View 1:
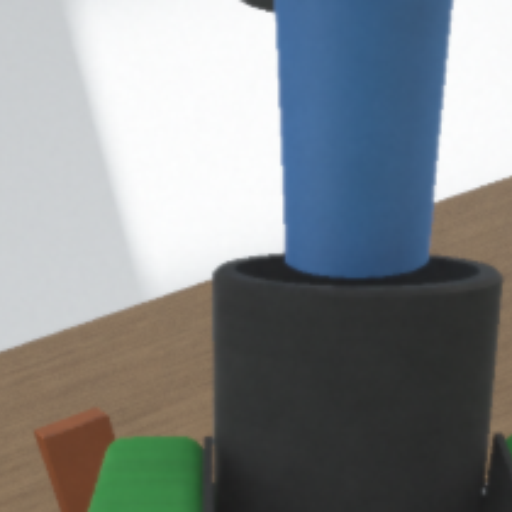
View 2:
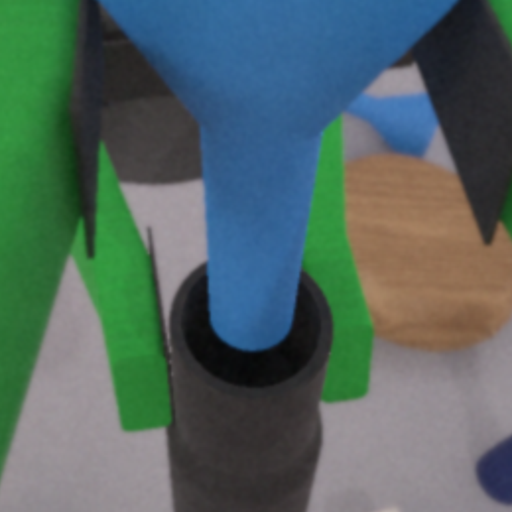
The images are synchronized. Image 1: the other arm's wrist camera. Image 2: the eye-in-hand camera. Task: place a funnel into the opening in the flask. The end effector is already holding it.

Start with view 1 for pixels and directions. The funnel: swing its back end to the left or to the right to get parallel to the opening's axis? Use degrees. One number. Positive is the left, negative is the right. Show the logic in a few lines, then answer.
Tip at (356, 257)
10 mm back along its center line: (360, 118)
If it were straight, that would be at (361, 117)
The difference has a component of 1.4 px to the left
At about 13.77 px/mm, that's 1.4 / 13.77 = 0.1 mm
Its back end leans asin(0.1 / 10) = 1° that way, so its tip points to the right
Final answer: -1

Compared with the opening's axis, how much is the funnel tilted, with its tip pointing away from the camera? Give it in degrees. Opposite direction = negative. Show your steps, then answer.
If it were straight, the funnel would be seen about 83° from end-on
It's seen about 75° from end-on
Its back end leans 83 - 75 = 8° nearer to the camera, so its tip points further from the camera
Final answer: 8

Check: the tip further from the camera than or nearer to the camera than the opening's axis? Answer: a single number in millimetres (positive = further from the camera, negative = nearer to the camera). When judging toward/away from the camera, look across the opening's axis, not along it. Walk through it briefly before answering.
View 1: tip at (356, 257), opening at (356, 267)
View 2: tip at (250, 314), opening at (250, 320)
Let g be the gap along the axis, d the offset away from view 1's camera, and s the offset to the right in view 1
s ≈ 0.0 mm
In view 1 it looks 0.8 mm out along the axis: 0.99 g + 0.13 d = 0.8
In view 2 it looks 0.7 mm out along the axis: 0.46 g - 0.88 d - 0.11 s = 0.7
Solving: g = 0.9 mm, d = -0.3 mm
Final answer: -0.3
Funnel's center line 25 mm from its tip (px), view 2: (257, 187)
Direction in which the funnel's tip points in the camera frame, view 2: [0.02, 0.78, 0.63]
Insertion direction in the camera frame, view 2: [0.03, 0.69, 0.72]
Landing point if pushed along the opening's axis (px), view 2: (250, 317)
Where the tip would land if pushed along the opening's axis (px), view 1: (355, 268)
